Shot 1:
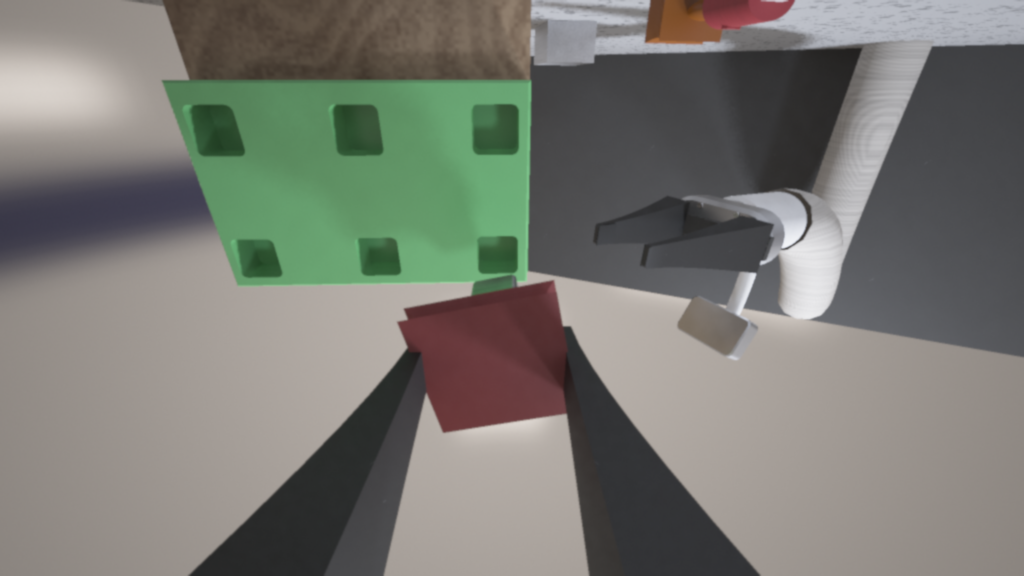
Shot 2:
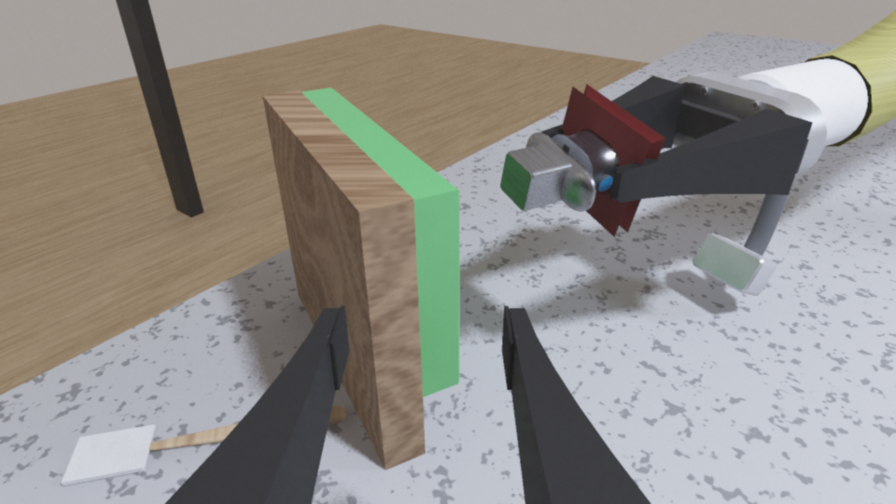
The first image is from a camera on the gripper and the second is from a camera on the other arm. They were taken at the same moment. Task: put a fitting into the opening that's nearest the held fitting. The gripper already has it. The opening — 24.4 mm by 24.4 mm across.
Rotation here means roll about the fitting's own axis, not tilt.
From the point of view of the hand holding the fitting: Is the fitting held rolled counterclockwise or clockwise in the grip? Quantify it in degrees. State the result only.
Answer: 12° counterclockwise
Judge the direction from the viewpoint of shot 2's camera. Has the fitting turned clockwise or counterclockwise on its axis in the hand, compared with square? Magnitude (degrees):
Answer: 12° clockwise
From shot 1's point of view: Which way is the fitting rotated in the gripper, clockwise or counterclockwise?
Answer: counterclockwise
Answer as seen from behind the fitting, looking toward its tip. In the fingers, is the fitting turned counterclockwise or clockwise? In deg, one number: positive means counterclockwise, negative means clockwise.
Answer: 12
